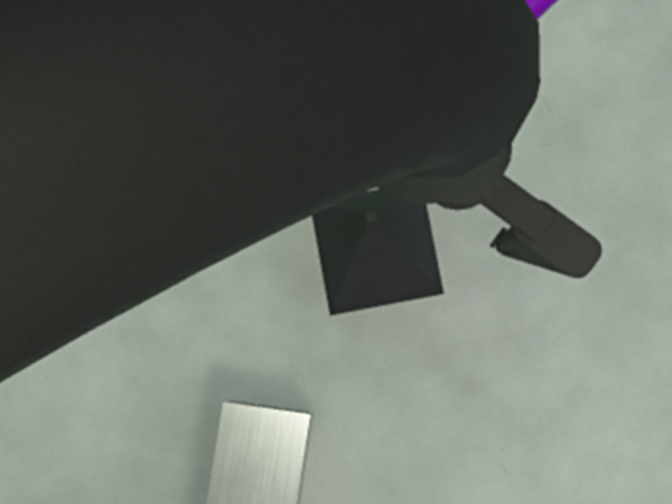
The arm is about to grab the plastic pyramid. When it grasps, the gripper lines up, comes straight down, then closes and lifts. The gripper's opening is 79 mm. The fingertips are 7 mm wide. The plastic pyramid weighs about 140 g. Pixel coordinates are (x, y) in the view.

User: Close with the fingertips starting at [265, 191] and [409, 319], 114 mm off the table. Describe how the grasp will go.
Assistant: The fingers miss it, and close on air.
